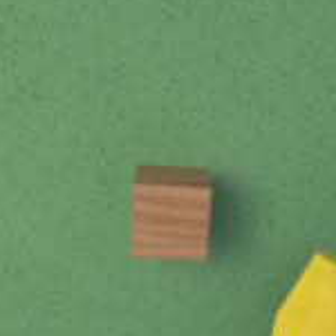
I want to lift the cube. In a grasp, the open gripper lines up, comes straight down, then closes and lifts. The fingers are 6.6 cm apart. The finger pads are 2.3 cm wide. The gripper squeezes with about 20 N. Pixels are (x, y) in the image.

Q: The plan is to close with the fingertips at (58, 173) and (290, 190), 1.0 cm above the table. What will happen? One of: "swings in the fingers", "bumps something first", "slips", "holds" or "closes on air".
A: holds
